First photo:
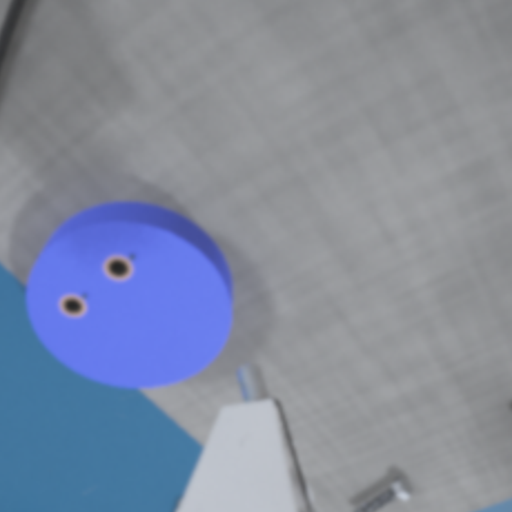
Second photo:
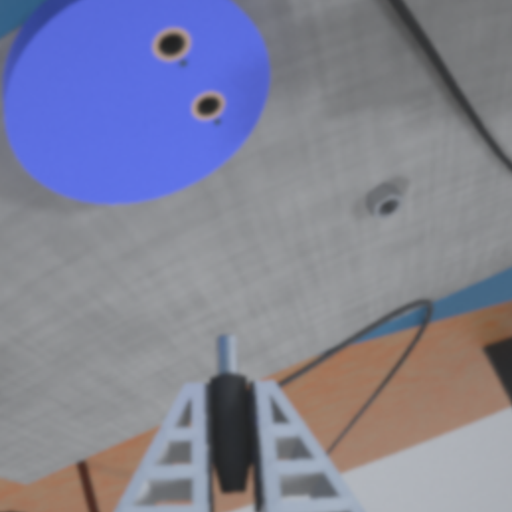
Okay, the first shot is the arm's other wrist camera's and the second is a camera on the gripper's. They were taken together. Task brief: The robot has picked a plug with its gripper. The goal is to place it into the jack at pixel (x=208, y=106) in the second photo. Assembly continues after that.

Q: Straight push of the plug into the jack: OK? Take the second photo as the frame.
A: Not yet. Tilt the plug's tail end 19° to the right and 5° nearer to the camera, pivoting on its tip. Shift the plug 0.020 m to the right and 0.032 m nearer to the camera. Then push it straight in.
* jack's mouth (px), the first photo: [118, 268]
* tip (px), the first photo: [248, 368]
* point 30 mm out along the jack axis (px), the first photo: [96, 333]
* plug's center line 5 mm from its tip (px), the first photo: [253, 386]
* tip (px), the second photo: [226, 335]
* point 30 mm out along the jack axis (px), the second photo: [253, 182]
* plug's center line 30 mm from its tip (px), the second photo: [231, 457]
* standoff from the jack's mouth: 0.043 m
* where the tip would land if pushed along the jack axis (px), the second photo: [176, 214]
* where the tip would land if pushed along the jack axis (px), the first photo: [250, 265]

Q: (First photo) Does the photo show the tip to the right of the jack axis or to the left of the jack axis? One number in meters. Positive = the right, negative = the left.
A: +0.036

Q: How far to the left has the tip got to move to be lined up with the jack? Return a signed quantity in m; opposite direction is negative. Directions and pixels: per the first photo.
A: +0.036
